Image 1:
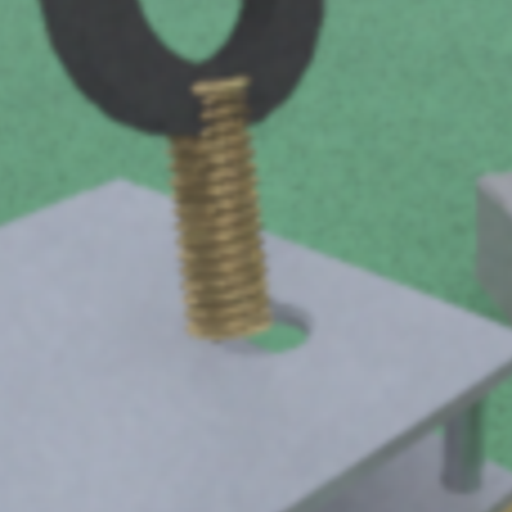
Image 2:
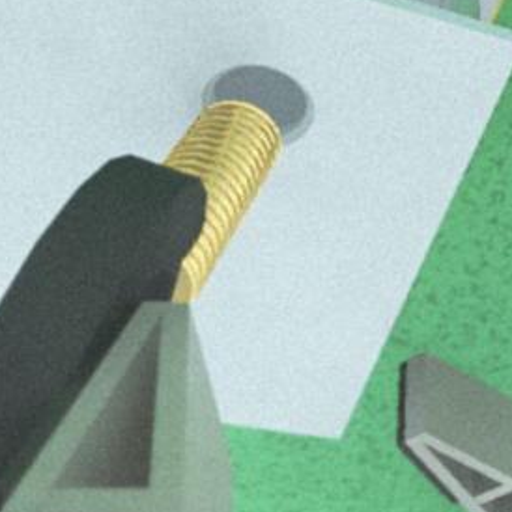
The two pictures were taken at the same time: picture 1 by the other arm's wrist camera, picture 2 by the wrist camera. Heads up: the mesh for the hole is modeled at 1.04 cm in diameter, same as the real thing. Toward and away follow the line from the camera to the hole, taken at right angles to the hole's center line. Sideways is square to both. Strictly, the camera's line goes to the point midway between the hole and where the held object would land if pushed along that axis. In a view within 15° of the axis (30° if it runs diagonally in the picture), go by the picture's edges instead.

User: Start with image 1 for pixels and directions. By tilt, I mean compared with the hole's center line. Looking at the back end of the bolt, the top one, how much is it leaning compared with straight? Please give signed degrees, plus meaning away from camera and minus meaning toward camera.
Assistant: +13°

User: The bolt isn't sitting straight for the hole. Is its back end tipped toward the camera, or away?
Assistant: Away

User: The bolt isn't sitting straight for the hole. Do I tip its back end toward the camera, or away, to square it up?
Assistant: Toward

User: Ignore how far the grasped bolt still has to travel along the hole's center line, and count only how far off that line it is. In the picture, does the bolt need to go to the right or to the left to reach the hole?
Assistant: It needs to go to the right.

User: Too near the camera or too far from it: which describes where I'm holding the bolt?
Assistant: Too near the camera.
